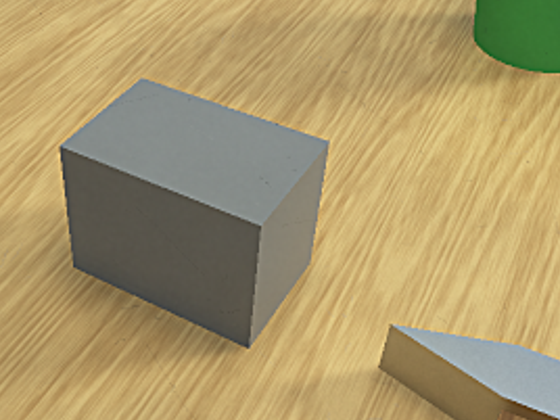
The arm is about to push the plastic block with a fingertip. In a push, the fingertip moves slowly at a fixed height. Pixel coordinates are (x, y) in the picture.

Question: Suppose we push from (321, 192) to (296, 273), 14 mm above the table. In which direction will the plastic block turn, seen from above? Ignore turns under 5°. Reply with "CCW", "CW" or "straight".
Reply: CW
